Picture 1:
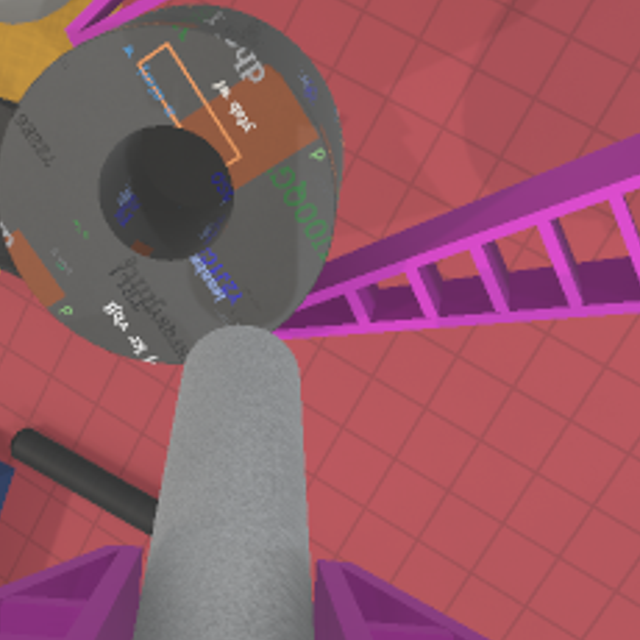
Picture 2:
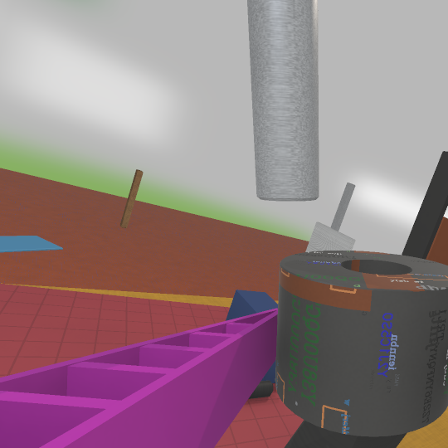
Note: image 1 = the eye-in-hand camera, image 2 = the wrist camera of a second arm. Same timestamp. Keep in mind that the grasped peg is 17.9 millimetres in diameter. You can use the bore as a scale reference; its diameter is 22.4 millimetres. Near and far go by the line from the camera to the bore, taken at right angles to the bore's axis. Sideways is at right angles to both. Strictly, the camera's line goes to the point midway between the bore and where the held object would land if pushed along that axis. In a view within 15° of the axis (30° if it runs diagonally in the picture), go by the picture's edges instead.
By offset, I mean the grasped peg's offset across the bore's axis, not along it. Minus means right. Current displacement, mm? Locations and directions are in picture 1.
-23.1 mm
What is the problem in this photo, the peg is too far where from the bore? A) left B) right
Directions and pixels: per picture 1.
B
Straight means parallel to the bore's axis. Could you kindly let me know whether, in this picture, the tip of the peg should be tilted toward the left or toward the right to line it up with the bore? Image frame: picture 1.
The tip should be tilted toward the right.
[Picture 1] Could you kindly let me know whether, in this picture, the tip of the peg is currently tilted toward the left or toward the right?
The tip is tilted toward the left.
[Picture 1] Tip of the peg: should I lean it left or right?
Right.
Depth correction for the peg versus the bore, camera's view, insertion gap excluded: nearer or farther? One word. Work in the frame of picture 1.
nearer
